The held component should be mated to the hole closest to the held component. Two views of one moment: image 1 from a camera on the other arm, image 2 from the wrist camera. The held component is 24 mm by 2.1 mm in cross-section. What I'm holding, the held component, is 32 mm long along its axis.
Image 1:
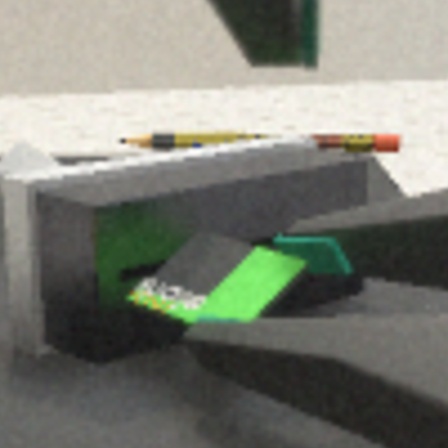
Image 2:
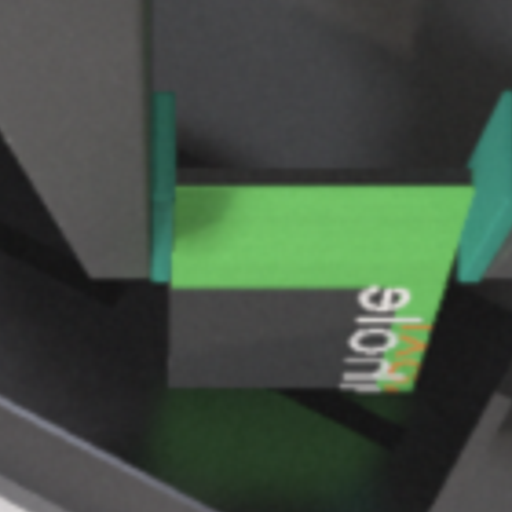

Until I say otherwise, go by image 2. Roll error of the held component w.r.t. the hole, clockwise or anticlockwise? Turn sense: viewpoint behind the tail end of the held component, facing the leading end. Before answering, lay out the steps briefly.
Across its leading end, its midline runs from [168, 379] to [410, 380]
Matched to the hole, that would run from [183, 329] to [398, 432]
So it's rolled about 29° anticlockwise
Final answer: Anticlockwise
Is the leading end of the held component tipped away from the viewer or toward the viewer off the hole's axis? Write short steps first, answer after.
If it were straight, the held component would be seen about 27° from end-on
It's seen about 31° from end-on
Its tail end leans 31 - 27 = 4° away from the viewer, so its leading end points toward the viewer
Final answer: Toward
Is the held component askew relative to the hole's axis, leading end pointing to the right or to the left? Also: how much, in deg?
Right, 2°
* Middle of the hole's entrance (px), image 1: [164, 266]
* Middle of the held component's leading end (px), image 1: [165, 267]
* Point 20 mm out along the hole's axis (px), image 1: [224, 284]
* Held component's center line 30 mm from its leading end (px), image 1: [265, 300]
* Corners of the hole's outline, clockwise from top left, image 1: [118, 269], [207, 250], [207, 263], [118, 283]
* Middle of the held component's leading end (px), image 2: [289, 380]
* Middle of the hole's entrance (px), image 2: [288, 383]
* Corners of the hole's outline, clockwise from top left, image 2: [187, 316], [407, 428], [393, 452], [172, 339]
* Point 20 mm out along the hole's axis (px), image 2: [314, 282]
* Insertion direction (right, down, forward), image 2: [0.01, 0.32, 0.95]
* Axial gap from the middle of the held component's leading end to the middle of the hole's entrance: 0.5 mm
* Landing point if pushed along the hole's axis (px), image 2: [288, 382]
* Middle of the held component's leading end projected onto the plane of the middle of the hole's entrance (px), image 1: [164, 266]
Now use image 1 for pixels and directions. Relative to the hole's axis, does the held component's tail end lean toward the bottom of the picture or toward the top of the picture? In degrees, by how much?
Down, 1°
